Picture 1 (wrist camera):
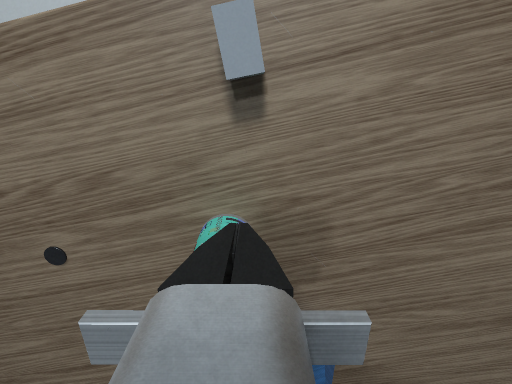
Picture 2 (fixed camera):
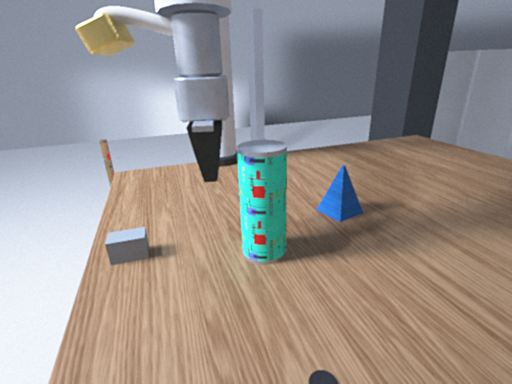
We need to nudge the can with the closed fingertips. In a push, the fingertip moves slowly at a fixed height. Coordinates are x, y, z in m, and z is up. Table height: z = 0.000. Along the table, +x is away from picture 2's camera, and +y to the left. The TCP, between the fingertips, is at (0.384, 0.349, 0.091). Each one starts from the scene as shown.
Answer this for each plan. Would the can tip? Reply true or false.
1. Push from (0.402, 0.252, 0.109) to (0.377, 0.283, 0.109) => true
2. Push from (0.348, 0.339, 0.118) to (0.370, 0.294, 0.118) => true
